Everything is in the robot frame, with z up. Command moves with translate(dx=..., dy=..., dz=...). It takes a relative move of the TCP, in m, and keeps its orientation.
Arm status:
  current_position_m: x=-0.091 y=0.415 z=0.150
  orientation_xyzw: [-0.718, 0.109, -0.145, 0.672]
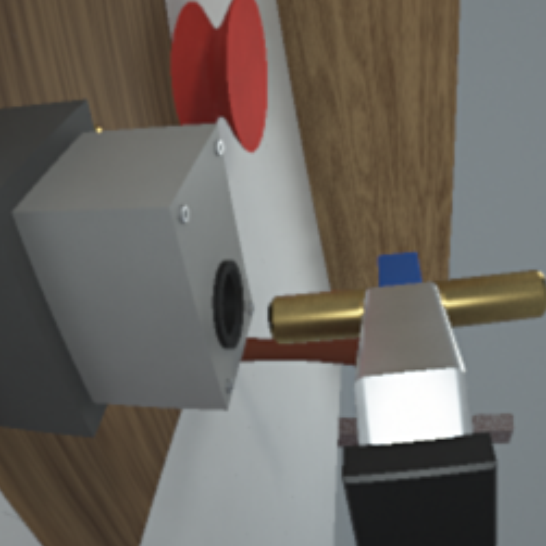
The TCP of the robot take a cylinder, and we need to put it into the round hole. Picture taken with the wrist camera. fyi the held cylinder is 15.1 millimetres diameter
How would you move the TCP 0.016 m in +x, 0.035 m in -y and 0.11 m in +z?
translate(dx=0.016, dy=-0.035, dz=0.110)
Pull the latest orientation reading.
[-0.718, 0.109, -0.145, 0.672]
